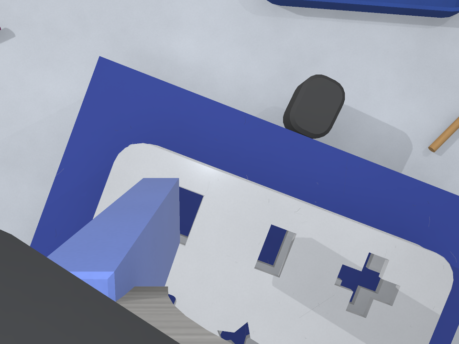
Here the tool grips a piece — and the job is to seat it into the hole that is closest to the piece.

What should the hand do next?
Tilt the piece's rear end 6 degrees up in the image, pivoting on its tip. Roll it 21 degrees clockwise, as seen from its rear end. Move the piece 4 mm right and 9 mm down in the image. Then slide it straight in.
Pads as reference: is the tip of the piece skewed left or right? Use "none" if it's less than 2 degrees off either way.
none
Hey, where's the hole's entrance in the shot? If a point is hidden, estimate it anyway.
(180, 215)
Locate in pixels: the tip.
(162, 209)
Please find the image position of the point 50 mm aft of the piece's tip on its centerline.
(131, 258)
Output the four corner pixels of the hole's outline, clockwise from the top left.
(176, 185), (203, 196), (185, 245), (157, 235)
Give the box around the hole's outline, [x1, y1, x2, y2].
[157, 185, 203, 245]
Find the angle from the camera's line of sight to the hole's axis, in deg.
11 degrees
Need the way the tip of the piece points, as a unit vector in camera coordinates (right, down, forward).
[0.00, -0.16, 0.99]
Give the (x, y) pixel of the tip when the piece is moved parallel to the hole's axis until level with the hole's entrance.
(172, 198)
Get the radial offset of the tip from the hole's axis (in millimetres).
10 mm
